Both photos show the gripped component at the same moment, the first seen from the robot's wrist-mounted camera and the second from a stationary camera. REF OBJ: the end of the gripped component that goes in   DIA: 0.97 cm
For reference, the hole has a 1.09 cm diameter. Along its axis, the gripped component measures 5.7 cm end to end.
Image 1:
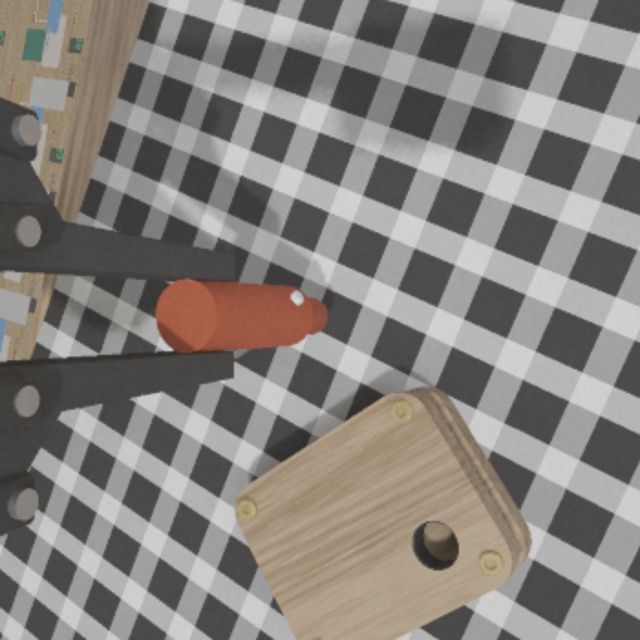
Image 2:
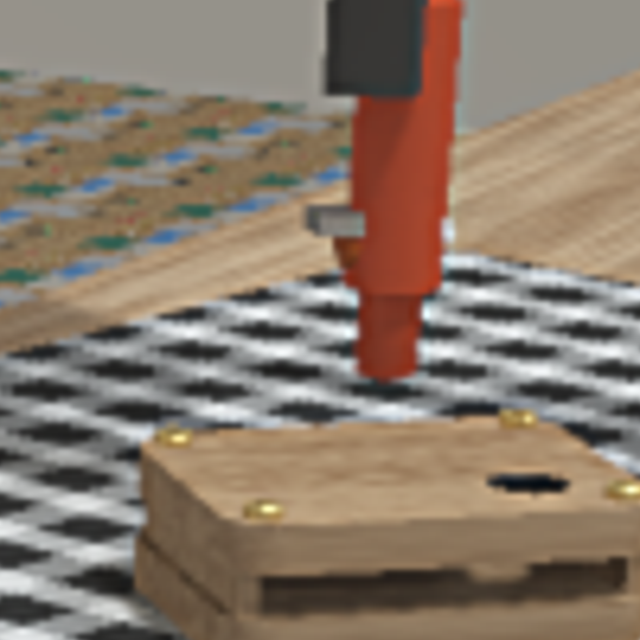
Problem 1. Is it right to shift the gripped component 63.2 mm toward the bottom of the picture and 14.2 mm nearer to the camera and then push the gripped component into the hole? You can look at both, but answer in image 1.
Yes. It's already straight, so go ahead.
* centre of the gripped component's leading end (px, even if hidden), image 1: [311, 316]
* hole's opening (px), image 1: [435, 545]
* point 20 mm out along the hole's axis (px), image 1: [405, 567]
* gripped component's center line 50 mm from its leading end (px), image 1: [203, 316]
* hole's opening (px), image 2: [528, 483]
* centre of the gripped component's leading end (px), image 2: [385, 372]
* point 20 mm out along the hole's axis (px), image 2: [540, 343]
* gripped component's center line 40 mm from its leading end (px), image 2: [404, 110]
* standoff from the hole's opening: 0.2 mm
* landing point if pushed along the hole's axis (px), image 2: [385, 373]
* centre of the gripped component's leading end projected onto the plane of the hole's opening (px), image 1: [311, 316]
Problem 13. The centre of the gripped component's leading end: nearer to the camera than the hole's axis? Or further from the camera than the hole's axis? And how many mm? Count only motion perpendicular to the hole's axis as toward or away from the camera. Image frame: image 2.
further, 60.9 mm
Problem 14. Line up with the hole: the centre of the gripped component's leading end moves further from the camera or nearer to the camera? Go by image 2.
nearer
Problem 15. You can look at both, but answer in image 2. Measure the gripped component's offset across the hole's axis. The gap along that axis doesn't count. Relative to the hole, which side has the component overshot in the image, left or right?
Left
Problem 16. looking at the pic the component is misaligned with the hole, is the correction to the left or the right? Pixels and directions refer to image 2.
to the right
